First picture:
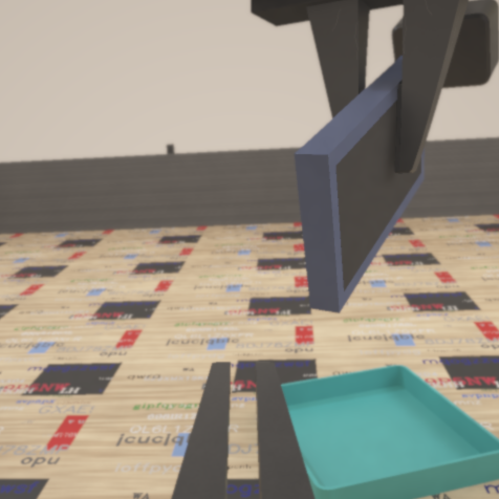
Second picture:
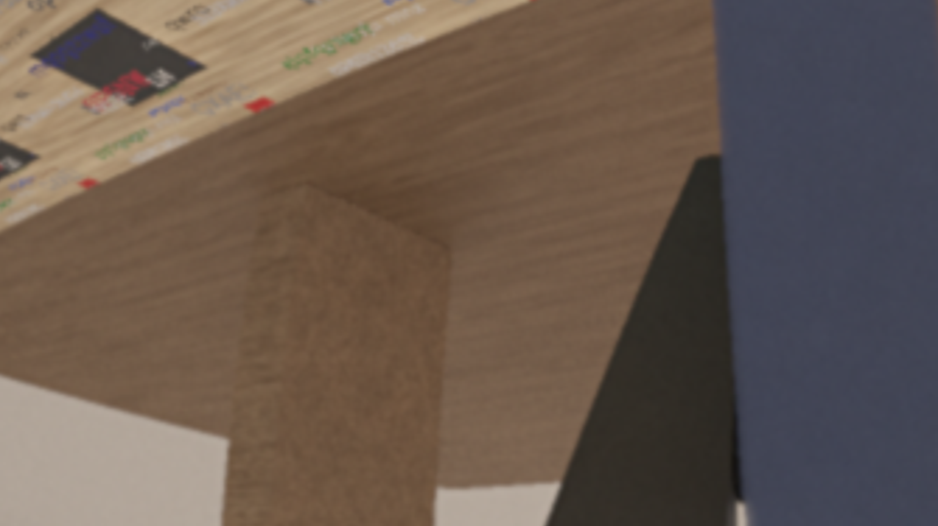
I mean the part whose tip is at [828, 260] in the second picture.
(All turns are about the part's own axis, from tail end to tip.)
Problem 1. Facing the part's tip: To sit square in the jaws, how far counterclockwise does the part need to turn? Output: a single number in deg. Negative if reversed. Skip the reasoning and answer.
4.5
